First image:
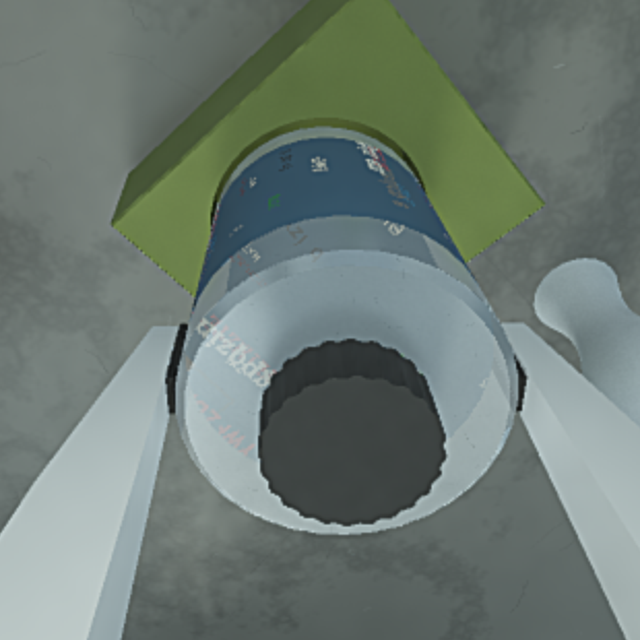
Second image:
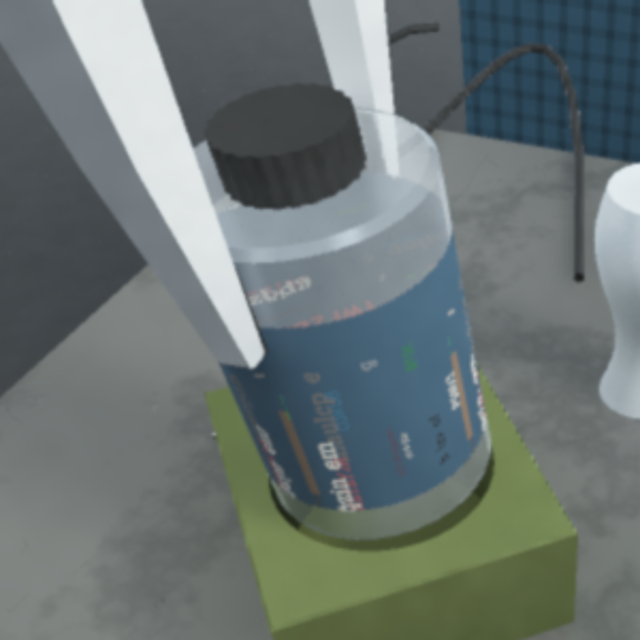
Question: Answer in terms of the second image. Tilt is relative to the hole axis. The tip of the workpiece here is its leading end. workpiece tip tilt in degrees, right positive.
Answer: 5
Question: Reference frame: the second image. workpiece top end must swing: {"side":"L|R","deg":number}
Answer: {"side":"R","deg":5}
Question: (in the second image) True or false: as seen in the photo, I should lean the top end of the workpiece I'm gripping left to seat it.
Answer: False
